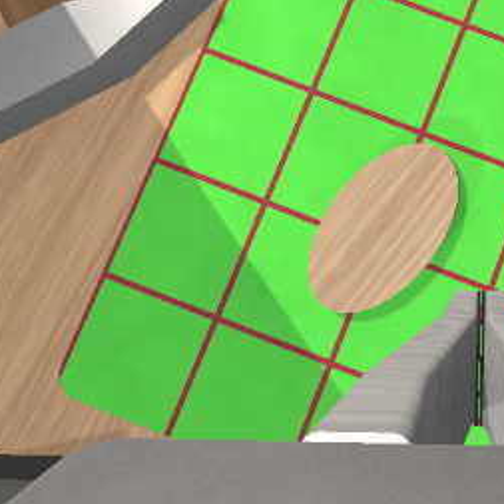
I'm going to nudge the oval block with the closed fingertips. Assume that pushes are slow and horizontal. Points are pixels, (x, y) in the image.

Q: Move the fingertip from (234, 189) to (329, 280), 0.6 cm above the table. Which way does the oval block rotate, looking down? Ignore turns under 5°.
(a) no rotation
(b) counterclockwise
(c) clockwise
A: b
